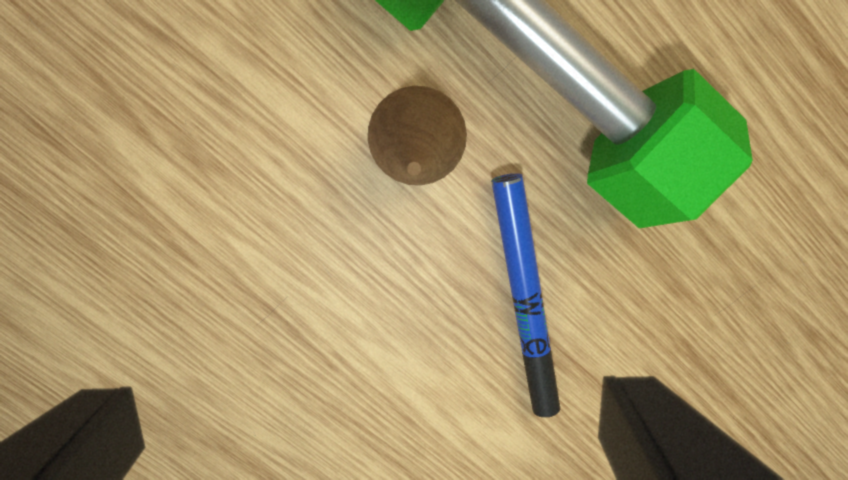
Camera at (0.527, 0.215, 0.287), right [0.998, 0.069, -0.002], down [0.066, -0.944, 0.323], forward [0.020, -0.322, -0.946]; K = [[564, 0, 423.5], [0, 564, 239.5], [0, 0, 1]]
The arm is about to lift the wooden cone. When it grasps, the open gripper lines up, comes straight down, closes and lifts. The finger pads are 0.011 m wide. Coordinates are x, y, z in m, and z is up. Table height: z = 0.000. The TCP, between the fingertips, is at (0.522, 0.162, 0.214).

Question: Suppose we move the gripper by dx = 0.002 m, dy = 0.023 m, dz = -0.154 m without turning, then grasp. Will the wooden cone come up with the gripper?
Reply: No

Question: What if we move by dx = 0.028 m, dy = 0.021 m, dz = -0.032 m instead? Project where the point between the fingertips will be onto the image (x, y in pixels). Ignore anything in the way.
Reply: (534, 227)

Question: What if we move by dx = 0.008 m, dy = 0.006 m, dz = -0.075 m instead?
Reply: (424, 226)

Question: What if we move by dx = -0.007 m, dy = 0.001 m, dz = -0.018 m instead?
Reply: (340, 341)
